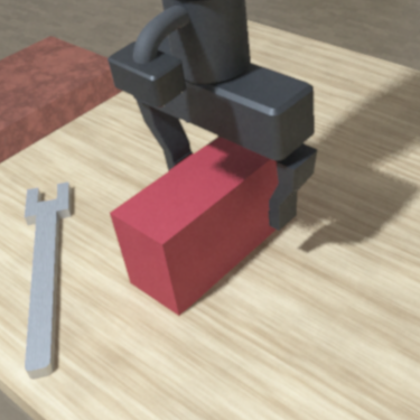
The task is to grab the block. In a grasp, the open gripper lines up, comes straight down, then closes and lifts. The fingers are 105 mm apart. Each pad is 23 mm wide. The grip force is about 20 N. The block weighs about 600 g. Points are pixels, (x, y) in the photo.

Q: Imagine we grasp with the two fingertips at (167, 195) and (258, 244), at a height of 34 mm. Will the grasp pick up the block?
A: Yes.
